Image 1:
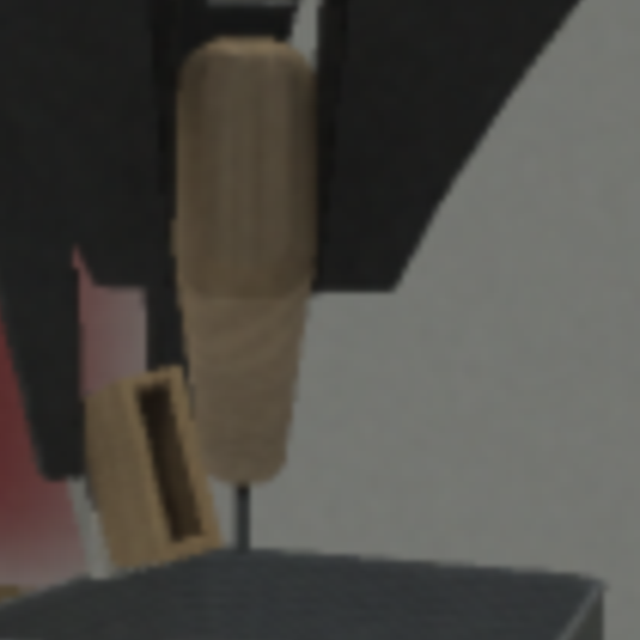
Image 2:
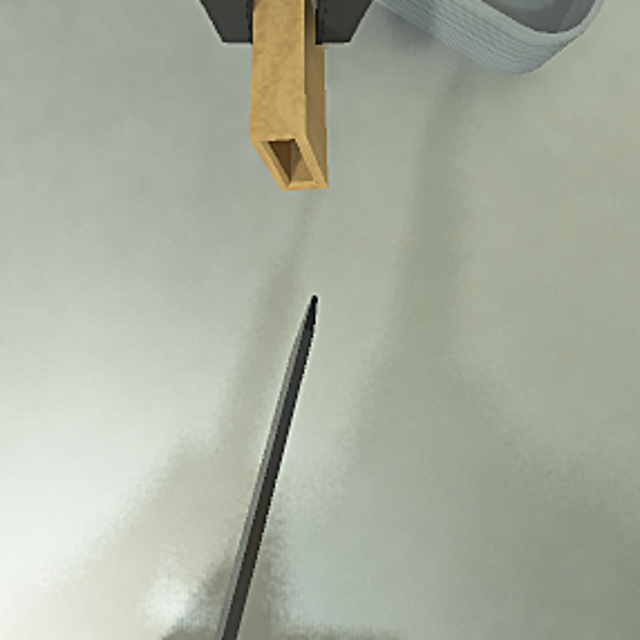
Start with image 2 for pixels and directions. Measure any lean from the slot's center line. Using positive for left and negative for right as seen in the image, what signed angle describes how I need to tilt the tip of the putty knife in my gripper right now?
16°
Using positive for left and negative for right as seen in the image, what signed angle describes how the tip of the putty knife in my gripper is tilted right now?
-16°
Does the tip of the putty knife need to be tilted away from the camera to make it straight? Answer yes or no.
no
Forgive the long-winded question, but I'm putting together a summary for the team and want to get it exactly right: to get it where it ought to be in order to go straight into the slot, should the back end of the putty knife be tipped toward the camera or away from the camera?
Away
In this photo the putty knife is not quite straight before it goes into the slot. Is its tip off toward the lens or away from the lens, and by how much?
Away from the lens, 7°
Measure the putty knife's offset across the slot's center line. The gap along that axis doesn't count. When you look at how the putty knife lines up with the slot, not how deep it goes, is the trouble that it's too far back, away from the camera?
Yes
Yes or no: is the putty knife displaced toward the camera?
No
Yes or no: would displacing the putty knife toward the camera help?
Yes
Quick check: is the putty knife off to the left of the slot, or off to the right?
It's off to the right.
